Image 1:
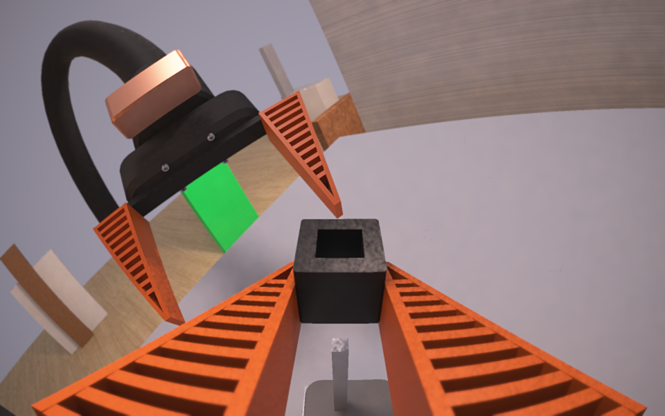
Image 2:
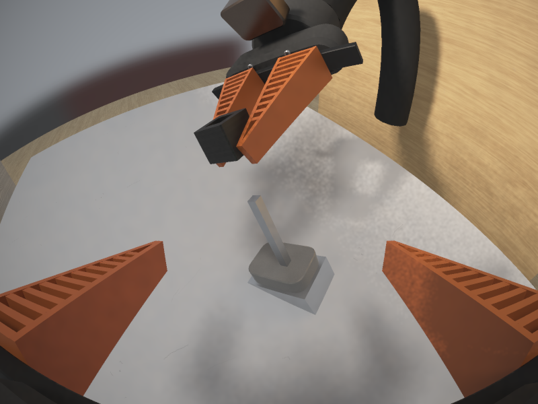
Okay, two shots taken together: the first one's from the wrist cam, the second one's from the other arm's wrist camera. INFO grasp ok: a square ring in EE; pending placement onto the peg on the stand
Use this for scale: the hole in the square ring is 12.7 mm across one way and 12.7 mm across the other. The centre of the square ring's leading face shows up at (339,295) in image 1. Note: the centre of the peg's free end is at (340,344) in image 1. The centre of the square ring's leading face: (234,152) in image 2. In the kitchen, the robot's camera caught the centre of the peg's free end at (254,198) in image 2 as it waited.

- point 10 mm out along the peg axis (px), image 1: (340,330)
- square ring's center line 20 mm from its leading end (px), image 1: (339,245)
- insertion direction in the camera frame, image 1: [0.02, 0.85, 0.53]
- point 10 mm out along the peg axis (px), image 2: (247,185)
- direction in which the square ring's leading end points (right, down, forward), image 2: [0.36, 0.78, 0.51]
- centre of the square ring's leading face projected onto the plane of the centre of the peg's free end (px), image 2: (255,196)
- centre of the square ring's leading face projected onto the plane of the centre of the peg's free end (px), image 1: (340,349)
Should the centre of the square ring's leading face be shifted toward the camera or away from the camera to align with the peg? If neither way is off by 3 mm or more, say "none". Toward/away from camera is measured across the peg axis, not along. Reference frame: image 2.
none
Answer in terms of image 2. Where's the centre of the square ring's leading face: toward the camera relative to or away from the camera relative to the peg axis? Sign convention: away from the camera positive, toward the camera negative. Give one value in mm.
1.6
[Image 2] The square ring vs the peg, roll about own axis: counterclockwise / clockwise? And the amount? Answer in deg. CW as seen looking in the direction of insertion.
0°
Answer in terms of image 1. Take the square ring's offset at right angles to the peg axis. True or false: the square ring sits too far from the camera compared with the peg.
False
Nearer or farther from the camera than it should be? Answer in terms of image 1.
nearer
